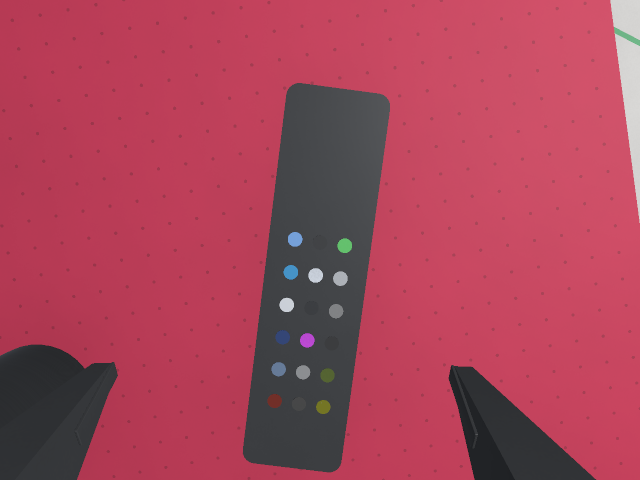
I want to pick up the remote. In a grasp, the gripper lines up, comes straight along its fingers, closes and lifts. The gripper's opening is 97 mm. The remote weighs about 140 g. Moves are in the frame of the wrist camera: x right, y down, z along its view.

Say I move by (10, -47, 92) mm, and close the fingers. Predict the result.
It's held firmly, and lifts cleanly.

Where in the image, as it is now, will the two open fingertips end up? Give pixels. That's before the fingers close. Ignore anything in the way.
(218, 220) and (416, 222)
